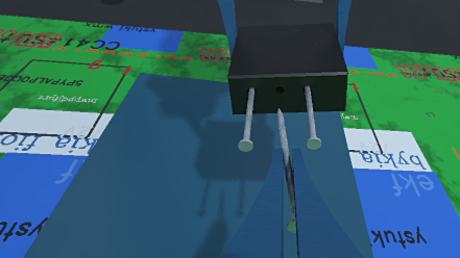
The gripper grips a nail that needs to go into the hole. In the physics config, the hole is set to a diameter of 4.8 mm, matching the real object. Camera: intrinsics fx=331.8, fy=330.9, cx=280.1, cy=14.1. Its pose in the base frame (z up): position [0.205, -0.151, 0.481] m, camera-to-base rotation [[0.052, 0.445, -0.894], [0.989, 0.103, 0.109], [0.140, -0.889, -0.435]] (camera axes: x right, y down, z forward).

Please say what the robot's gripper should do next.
Swing the nail's tail end 6° to the left, pivoting on its tip. Shift the nail 3.7 mm further from the camera. Then slide it straight in.

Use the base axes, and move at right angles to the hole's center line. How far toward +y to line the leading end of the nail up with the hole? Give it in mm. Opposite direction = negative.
0.9

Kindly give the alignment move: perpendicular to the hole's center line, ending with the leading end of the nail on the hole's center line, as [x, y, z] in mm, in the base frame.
[0.0, 0.9, -3.6]

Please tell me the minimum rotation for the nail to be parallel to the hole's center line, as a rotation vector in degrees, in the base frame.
[0, 1, -6]

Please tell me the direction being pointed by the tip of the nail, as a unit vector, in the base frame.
[-1.00, -0.06, -0.01]
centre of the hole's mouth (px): (279,90)
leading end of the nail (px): (278,108)
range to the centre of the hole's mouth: 18.1 cm
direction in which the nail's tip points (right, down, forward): [-0.11, -0.44, 0.89]
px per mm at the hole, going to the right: 1.9

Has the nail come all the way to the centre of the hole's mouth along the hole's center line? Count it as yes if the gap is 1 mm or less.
no
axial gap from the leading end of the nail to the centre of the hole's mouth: 18.0 mm
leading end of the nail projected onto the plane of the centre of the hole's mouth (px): (278,84)
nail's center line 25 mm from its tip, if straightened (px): (278,151)
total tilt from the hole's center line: 6°
